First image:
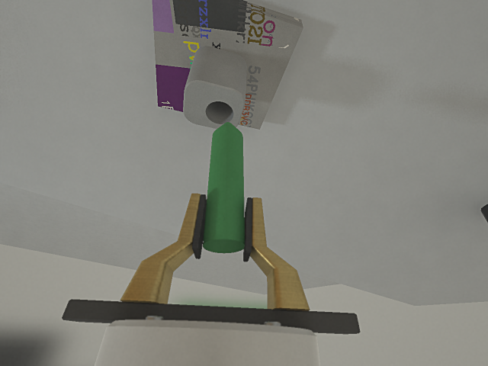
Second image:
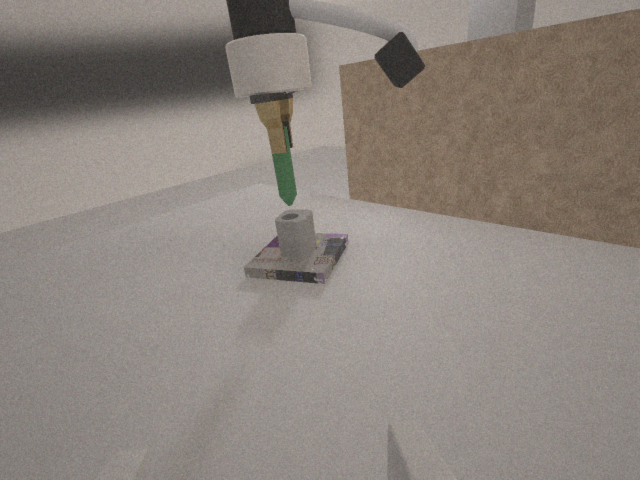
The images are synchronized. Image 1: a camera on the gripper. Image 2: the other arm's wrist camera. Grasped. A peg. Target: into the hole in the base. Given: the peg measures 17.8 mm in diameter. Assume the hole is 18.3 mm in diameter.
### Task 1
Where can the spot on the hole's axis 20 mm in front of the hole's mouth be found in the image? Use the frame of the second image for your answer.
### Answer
[287, 198]
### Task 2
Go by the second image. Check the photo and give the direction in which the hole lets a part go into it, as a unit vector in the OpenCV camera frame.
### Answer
[0.11, 0.91, 0.41]
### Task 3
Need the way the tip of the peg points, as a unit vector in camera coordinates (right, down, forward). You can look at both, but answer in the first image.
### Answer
[-0.02, -0.83, 0.56]
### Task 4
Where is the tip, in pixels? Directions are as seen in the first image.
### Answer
[228, 125]
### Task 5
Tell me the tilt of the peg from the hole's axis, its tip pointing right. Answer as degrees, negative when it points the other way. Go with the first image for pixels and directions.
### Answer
-3
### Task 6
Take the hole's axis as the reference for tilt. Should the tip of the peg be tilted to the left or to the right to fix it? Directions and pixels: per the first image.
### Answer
The tip should be tilted to the right.
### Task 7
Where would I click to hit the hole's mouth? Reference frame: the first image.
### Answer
[219, 113]
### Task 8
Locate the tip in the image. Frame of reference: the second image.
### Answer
[289, 204]
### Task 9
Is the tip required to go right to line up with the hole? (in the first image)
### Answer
no
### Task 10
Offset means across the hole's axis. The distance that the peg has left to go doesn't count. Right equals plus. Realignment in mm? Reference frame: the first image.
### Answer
-6.2 mm
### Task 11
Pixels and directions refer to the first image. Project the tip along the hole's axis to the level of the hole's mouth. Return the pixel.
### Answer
[229, 109]
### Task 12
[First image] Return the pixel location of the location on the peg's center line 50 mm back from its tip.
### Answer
[225, 196]
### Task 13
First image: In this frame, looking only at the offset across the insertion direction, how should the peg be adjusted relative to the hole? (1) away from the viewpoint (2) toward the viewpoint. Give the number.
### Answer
1
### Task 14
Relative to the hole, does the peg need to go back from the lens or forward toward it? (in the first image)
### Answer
Back from the lens, 4.5 mm.
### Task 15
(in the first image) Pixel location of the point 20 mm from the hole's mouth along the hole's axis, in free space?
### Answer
[216, 135]
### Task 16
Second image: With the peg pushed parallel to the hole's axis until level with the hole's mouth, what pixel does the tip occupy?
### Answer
[292, 218]
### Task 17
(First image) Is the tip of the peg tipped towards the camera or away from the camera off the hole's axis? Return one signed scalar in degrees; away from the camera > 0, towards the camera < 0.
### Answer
+1
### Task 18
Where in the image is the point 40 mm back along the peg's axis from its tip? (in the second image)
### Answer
[283, 165]
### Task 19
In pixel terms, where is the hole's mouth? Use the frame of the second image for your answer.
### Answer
[289, 216]
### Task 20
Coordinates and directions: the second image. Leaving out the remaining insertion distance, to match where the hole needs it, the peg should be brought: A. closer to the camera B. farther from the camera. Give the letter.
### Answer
B
